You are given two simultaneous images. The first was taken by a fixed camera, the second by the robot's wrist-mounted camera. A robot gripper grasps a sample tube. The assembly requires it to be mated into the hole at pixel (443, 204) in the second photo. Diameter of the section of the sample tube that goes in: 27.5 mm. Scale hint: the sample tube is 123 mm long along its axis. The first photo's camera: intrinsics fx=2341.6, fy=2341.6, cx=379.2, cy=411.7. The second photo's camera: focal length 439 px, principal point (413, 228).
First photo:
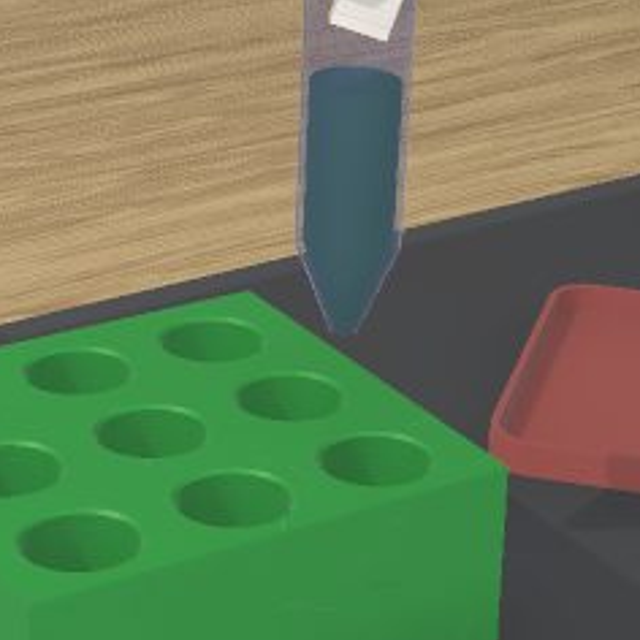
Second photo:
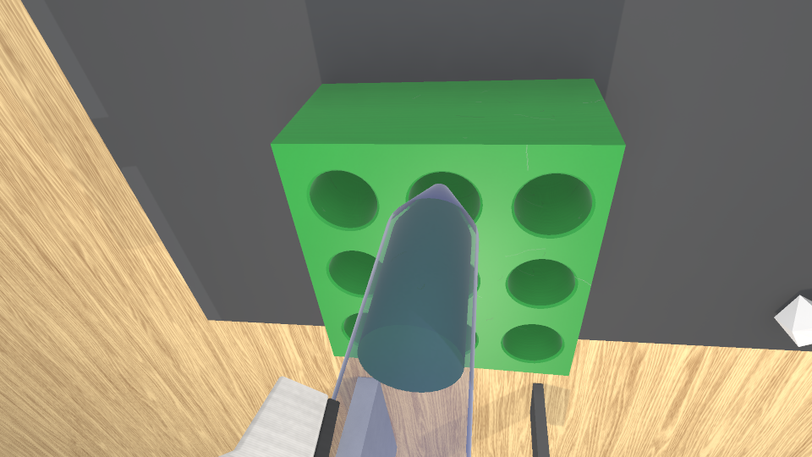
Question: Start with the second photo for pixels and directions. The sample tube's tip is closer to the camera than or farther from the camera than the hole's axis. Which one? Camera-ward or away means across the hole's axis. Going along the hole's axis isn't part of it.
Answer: Closer
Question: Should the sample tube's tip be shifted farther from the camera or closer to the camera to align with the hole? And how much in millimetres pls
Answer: Farther, 15.5 mm
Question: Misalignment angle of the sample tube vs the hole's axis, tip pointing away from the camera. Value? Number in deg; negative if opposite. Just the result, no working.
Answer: 1
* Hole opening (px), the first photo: (290, 395)
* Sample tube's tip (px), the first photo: (343, 330)
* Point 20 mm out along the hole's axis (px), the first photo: (291, 325)
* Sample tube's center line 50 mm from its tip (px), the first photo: (352, 149)
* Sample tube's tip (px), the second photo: (439, 192)
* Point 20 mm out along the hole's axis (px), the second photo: (438, 237)
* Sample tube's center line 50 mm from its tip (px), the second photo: (420, 300)
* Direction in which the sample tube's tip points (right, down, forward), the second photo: [0.14, -0.60, 0.79]
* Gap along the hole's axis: 15.3 mm
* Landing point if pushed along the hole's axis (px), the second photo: (443, 169)
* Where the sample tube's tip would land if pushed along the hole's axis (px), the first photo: (341, 383)
